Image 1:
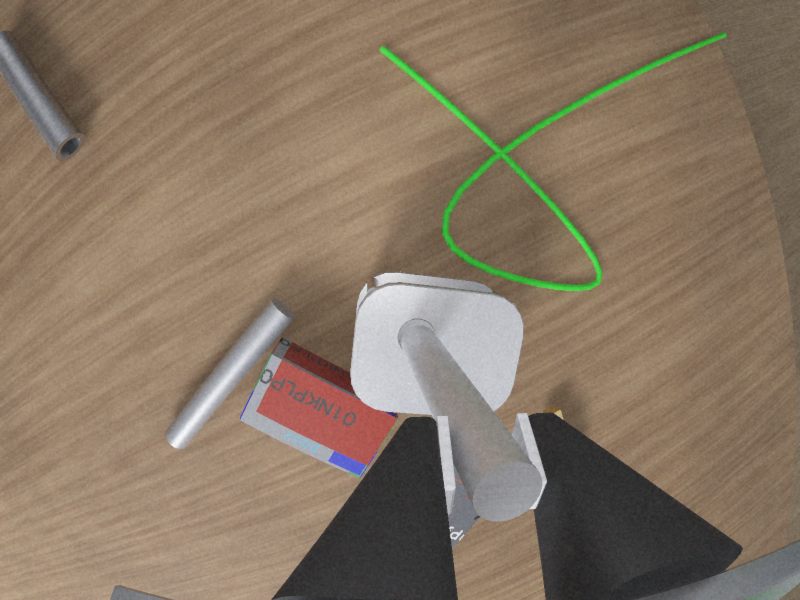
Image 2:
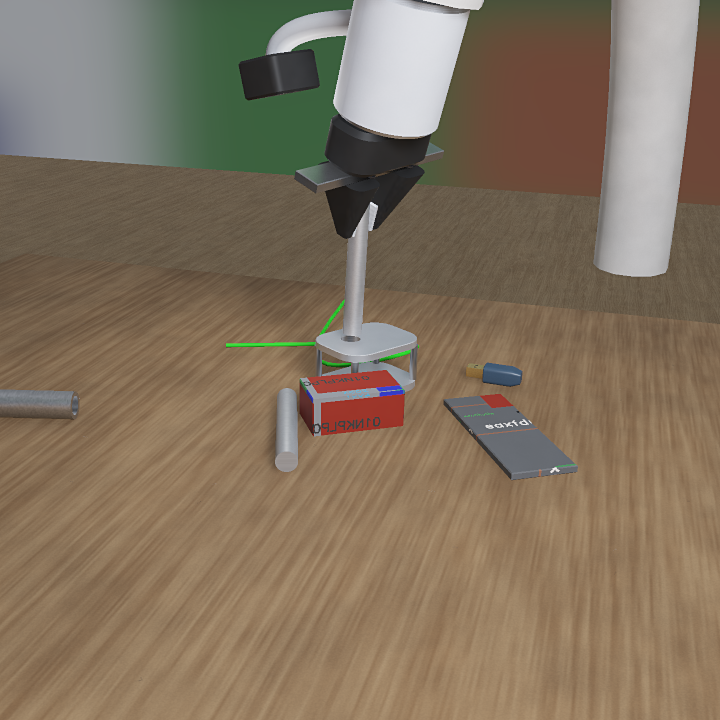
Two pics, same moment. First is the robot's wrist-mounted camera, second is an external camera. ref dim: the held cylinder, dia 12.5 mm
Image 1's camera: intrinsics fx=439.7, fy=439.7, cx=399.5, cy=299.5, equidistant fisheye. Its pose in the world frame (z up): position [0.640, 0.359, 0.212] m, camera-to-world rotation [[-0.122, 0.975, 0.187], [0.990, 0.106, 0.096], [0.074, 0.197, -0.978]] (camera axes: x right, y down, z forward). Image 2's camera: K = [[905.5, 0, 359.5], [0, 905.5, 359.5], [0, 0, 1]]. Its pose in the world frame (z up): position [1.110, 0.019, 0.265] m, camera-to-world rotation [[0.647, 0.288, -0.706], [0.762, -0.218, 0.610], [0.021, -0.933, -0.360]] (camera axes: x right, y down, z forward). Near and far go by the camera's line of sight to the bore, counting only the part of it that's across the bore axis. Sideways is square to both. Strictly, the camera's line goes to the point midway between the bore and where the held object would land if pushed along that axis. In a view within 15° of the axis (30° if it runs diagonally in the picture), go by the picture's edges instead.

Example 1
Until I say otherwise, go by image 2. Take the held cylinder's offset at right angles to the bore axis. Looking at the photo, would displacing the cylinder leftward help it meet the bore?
Yes
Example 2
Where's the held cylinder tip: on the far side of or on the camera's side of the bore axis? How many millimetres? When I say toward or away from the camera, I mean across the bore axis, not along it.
0 mm
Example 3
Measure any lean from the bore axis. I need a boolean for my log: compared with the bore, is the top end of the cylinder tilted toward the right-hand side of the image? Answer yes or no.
yes
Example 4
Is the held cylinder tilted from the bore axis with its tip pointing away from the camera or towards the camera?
Towards
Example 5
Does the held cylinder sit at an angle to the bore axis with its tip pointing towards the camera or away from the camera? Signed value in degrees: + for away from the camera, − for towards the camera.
-2
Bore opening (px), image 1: [416, 337]
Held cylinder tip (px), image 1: [419, 342]
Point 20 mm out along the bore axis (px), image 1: [424, 355]
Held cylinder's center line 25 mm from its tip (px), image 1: [433, 367]
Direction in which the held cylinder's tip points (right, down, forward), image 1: [-0.13, -0.20, 0.97]
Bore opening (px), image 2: [350, 338]
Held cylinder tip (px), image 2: [351, 332]
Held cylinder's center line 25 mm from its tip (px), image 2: [354, 296]
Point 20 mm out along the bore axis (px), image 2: [351, 309]
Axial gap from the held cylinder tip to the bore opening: 4 mm
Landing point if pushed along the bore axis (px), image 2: [351, 338]
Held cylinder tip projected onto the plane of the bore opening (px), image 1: [417, 339]
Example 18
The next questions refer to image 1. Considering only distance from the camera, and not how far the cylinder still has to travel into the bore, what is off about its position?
It is too far from the camera
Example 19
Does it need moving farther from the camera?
No.
